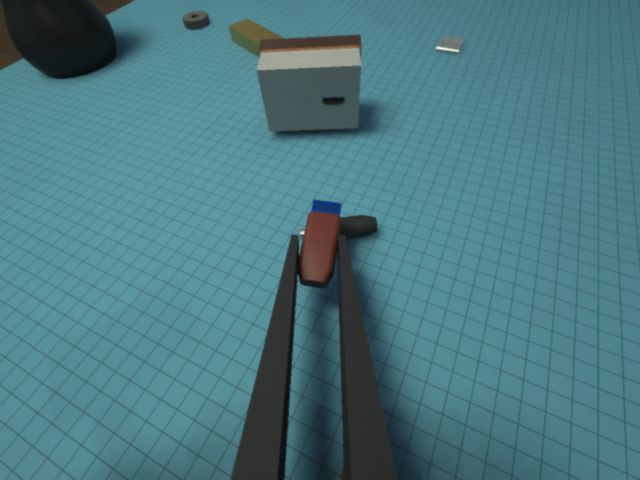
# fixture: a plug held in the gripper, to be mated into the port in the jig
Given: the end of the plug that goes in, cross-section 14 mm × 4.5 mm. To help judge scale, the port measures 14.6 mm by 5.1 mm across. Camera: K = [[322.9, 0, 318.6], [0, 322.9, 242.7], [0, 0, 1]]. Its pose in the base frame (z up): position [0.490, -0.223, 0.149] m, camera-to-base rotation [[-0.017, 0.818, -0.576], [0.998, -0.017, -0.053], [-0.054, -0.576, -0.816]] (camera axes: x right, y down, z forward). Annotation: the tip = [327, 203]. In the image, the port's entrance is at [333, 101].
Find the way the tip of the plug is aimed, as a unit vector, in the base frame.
[-0.99, 0.14, 0.07]
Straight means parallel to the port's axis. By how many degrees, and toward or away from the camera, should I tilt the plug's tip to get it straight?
4 degrees, away from the camera.
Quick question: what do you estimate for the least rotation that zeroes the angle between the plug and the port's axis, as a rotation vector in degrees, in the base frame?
[0, -4, 8]
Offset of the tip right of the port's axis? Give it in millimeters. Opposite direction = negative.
-3.8
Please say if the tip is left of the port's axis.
yes
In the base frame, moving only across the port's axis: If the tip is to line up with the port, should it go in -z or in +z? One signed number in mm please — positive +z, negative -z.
-0.4
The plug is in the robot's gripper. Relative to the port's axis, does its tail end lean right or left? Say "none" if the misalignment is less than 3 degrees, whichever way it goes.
left
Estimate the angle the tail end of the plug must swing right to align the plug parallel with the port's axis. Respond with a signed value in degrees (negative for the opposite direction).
+8
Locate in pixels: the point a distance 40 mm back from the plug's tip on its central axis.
[314, 275]
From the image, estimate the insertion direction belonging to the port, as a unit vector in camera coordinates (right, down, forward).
[0.02, -0.82, 0.58]
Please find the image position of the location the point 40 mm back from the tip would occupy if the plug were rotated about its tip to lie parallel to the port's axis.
[327, 273]
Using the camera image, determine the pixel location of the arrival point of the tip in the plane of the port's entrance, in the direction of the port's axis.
[327, 100]
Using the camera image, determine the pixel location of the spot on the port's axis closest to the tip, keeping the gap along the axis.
[335, 204]
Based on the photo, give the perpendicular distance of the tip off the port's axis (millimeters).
3.8 mm
